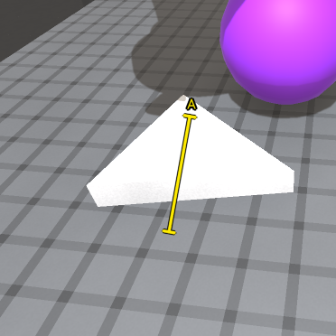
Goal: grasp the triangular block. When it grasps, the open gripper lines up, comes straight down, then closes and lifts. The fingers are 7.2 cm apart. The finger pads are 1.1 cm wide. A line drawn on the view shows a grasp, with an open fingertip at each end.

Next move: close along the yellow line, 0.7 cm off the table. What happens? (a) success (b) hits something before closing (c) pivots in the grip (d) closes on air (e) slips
b
